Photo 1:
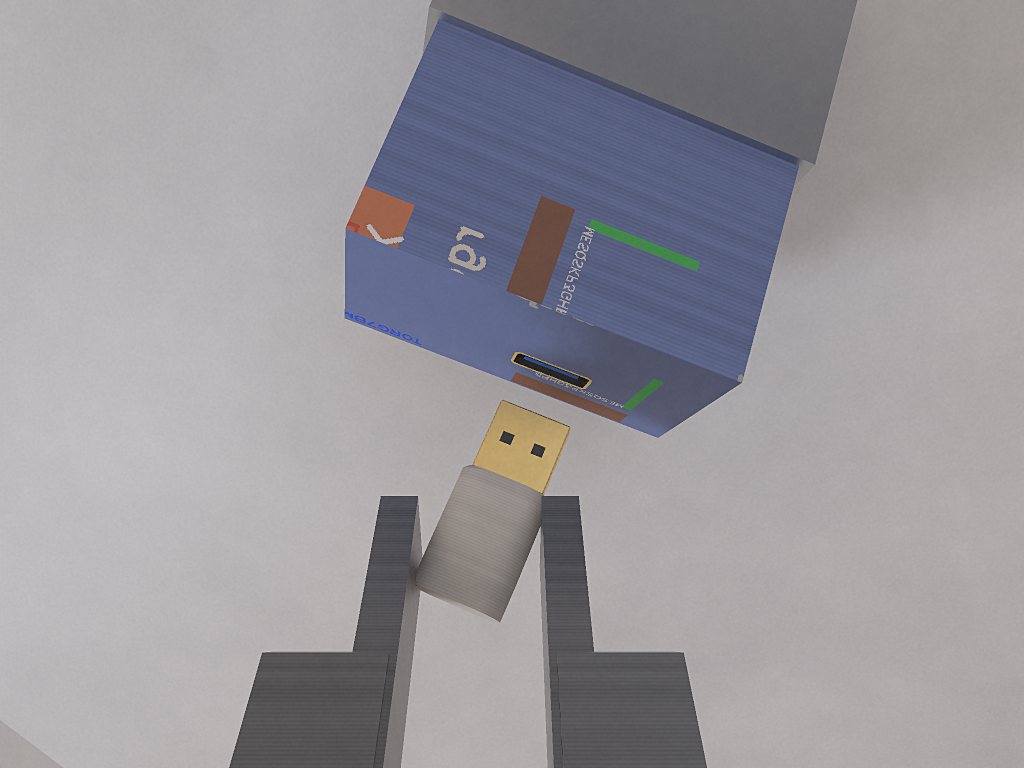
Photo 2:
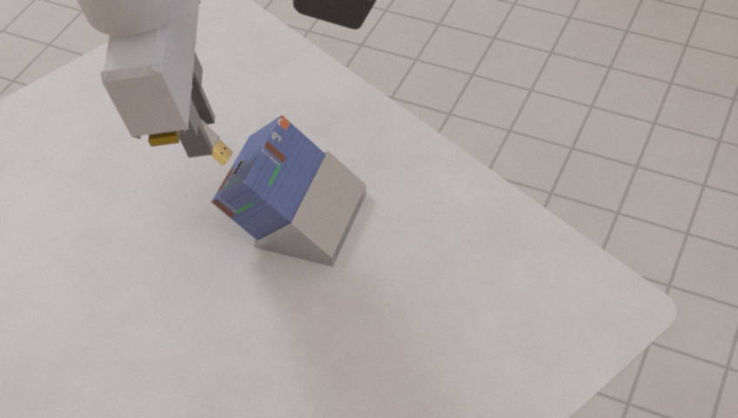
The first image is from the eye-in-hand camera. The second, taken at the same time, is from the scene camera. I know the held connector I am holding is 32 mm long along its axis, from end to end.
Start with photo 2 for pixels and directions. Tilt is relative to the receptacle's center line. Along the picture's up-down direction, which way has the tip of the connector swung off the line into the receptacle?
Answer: Downward

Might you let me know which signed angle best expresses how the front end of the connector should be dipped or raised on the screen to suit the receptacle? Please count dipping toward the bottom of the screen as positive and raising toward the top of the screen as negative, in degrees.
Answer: -3°

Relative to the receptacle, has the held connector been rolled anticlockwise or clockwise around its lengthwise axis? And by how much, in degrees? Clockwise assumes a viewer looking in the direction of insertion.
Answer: 10° anticlockwise

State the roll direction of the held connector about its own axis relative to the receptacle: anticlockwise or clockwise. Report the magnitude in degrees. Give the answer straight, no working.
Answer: 10° anticlockwise

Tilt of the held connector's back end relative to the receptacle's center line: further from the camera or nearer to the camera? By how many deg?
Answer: 3° further

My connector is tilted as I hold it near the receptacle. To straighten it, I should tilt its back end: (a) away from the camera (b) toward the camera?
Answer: b
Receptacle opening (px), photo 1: (551, 370)
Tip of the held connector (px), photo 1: (535, 416)
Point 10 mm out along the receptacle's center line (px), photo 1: (532, 425)
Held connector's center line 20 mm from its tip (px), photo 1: (486, 530)
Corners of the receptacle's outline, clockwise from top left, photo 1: (518, 352), (590, 379), (582, 388), (512, 361)
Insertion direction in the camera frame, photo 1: [0.32, -0.89, 0.32]
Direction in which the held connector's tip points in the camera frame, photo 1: [0.39, -0.87, 0.31]
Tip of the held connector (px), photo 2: (227, 159)
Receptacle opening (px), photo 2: (237, 167)
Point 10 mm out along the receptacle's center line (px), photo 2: (225, 157)
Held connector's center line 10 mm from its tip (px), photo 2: (215, 147)
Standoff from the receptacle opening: 8 mm
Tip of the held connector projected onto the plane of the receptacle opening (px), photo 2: (238, 167)
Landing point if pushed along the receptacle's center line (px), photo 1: (551, 370)

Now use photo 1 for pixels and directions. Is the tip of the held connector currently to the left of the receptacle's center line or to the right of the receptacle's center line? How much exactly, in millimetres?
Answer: 0 mm
